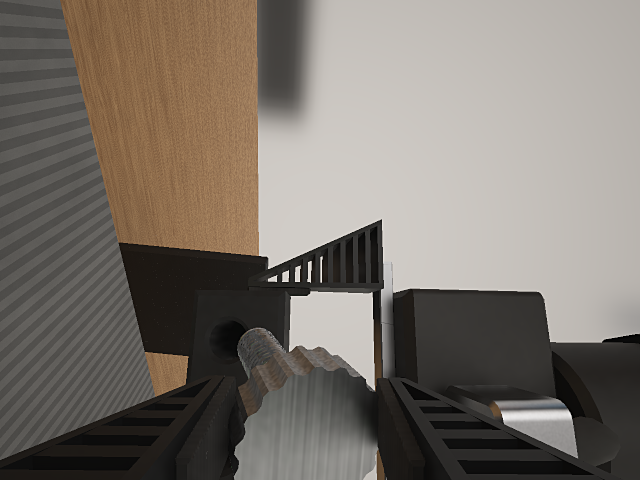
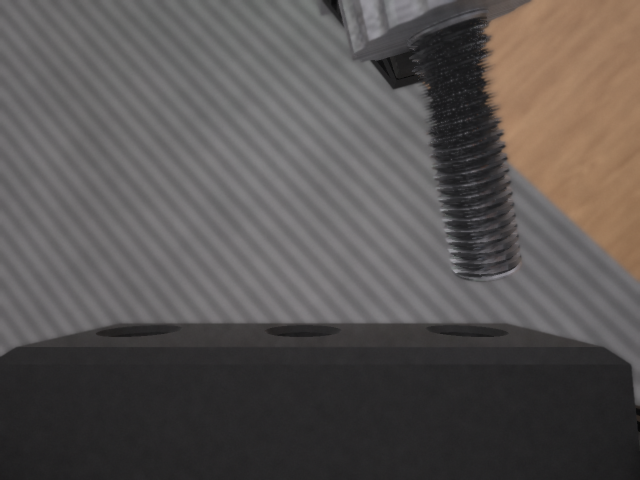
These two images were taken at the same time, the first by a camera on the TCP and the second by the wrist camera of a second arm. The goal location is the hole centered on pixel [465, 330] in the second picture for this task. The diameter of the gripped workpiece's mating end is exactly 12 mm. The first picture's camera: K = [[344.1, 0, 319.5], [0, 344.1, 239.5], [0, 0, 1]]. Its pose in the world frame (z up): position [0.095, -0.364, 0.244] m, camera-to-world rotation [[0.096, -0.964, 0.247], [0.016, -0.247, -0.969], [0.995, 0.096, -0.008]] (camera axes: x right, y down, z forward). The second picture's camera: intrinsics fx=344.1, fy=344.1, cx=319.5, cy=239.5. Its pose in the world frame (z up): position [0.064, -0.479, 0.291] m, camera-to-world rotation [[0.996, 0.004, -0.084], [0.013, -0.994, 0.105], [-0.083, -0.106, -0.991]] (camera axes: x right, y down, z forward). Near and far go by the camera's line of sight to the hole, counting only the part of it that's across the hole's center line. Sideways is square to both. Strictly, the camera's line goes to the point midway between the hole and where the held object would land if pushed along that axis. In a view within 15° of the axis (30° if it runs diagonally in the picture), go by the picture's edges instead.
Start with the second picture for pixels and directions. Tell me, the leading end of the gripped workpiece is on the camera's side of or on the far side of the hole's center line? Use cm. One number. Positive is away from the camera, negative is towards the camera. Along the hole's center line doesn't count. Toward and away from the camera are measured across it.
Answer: -1.1
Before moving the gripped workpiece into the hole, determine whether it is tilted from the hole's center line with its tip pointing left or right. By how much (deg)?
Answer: 6° right
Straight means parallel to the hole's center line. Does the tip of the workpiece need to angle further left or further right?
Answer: Further left
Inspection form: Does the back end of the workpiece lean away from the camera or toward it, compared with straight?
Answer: The back end leans 27° toward the camera.
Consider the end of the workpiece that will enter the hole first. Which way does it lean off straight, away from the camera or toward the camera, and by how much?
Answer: Away from the camera, 27°
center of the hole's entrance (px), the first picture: (227, 340)
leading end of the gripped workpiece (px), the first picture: (256, 345)
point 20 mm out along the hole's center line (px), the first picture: (210, 343)
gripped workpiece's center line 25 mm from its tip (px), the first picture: (277, 381)
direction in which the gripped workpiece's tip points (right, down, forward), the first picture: [-0.38, -0.07, 0.92]
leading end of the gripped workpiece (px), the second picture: (485, 267)
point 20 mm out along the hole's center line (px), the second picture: (461, 236)
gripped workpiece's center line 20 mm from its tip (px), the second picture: (467, 158)
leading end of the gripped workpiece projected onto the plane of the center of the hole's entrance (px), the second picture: (489, 341)
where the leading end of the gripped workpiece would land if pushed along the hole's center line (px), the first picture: (262, 342)
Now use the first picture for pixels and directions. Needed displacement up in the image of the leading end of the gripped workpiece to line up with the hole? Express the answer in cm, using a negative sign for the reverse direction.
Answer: +0.1
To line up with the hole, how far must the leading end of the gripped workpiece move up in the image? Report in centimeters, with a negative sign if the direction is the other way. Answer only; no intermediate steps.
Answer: +0.1
